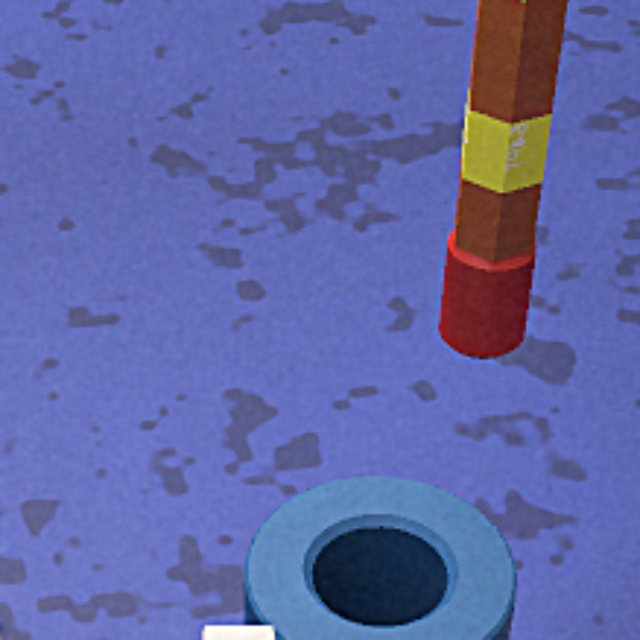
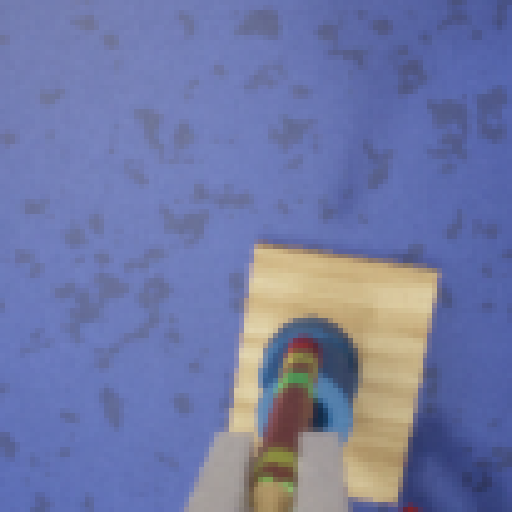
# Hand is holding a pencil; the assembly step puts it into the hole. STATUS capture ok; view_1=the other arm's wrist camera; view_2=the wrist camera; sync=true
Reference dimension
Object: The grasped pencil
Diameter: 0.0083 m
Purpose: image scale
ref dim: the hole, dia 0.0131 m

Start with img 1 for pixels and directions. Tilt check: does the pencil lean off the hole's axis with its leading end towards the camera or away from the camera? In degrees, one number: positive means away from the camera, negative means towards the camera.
-3

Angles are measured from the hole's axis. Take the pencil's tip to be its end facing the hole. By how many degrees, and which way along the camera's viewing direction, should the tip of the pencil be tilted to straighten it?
3° away from the camera

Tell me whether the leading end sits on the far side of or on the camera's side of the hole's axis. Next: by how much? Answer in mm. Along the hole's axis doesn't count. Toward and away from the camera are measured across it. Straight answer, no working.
far side, 20.6 mm

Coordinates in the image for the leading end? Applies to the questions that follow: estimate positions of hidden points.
[480, 338]

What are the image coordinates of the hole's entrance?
[380, 569]

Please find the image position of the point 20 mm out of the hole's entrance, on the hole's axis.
[391, 415]

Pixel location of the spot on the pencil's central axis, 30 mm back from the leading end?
[514, 63]

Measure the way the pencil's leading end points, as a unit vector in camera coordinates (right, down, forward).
[-0.01, 0.71, 0.71]

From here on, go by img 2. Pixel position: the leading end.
[304, 351]

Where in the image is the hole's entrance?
[304, 419]

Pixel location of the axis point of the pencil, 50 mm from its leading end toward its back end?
[293, 402]

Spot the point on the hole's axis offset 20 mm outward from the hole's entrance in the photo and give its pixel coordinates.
[301, 445]

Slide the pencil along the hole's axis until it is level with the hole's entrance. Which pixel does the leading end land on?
[306, 339]

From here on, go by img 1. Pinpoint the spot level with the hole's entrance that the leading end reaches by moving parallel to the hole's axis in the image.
[470, 428]

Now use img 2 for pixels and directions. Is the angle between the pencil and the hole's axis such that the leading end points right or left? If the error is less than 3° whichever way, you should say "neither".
neither
